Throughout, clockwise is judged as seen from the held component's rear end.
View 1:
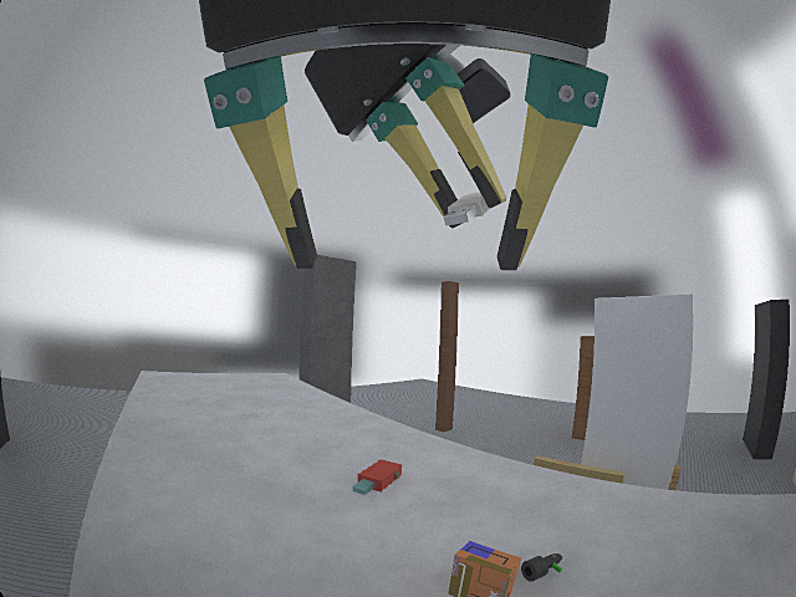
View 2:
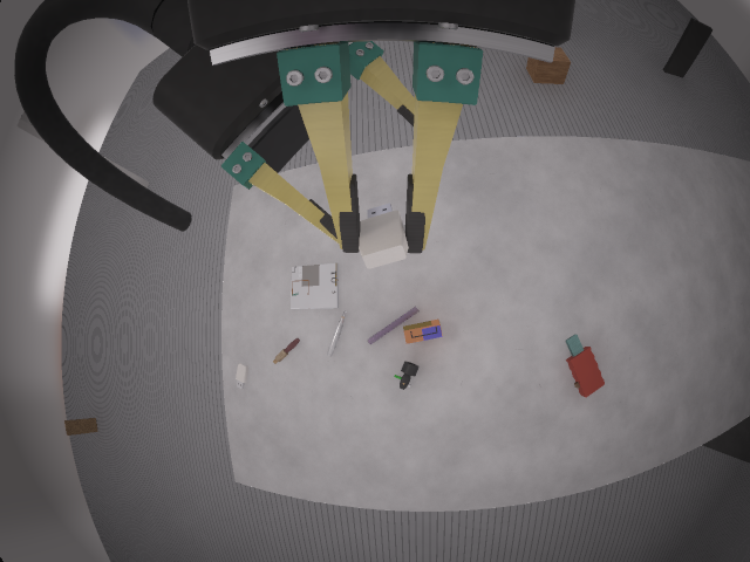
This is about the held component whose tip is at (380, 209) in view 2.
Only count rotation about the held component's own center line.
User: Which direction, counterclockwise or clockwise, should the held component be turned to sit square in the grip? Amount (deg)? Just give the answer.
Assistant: clockwise, 17°
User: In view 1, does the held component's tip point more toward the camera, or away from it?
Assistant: toward
